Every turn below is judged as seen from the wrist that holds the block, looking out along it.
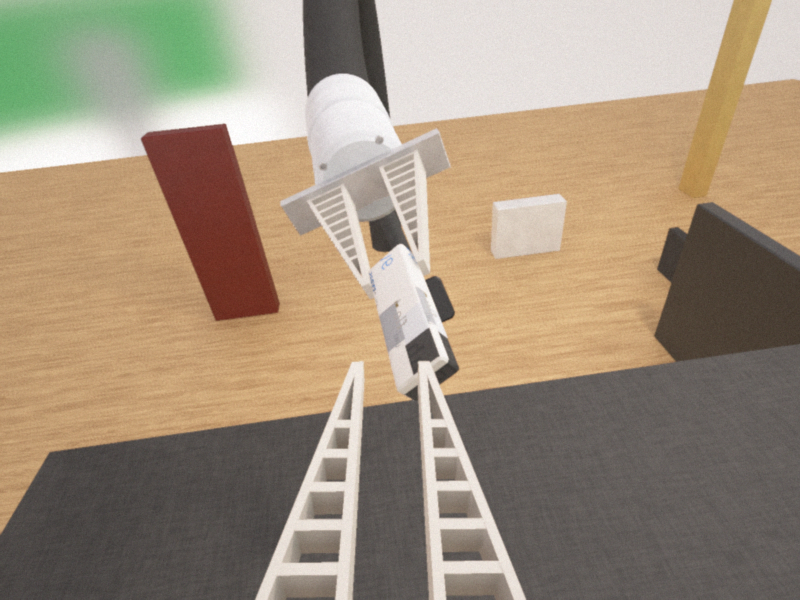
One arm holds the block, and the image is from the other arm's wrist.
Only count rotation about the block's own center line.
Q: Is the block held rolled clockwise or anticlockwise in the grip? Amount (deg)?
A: Clockwise, 21°
